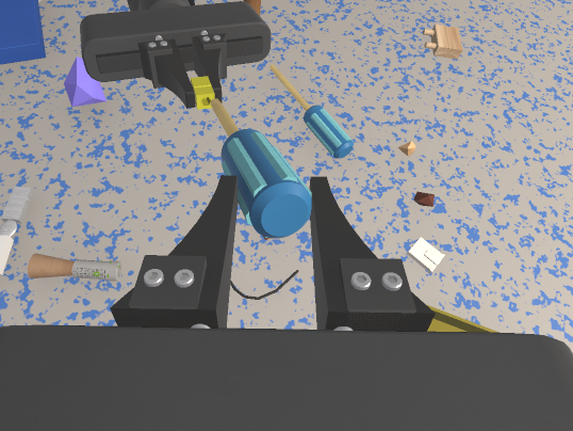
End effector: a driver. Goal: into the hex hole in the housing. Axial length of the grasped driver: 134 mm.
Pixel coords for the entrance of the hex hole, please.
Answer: x=205, y=101
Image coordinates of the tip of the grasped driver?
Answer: x=215, y=103
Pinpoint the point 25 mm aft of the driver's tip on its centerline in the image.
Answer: x=223, y=116
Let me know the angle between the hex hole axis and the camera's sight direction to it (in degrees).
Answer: 32.7
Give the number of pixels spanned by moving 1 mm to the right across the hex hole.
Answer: 1.6
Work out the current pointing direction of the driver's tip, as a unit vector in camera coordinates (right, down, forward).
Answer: [-0.29, -0.47, 0.83]
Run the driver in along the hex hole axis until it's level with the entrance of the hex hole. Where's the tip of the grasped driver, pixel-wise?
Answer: x=213, y=97
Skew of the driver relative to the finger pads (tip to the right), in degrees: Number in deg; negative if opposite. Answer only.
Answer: -18.0
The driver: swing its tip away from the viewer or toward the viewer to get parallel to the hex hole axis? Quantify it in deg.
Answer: 13.9° toward
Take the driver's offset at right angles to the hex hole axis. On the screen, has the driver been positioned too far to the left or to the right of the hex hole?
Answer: It has been positioned too far to the right.
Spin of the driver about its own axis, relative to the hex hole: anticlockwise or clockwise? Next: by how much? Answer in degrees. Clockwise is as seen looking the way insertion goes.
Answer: Hard to tell from this view: probably between 2.0° clockwise and 26.0° anticlockwise. I'd look again from closer, or from another side.
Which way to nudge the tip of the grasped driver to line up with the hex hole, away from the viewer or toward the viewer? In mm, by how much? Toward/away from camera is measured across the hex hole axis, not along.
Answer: 1.1 mm away
